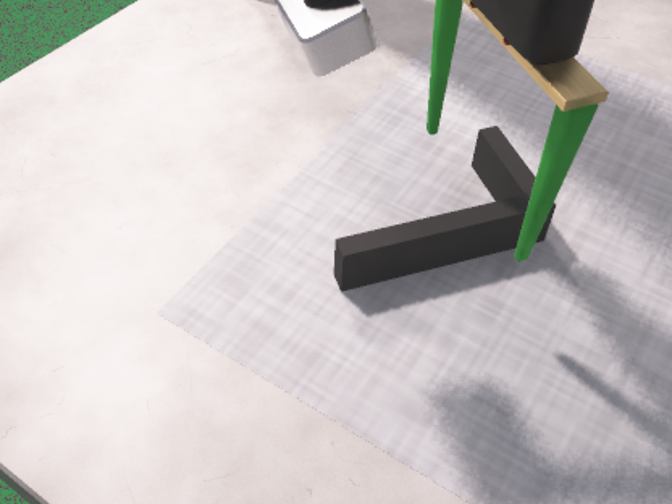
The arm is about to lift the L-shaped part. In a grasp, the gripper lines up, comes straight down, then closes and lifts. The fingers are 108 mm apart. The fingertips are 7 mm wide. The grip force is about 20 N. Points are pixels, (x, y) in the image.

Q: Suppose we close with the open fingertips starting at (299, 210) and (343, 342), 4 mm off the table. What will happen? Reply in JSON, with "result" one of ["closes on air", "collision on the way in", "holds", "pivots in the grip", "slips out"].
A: {"result": "closes on air"}
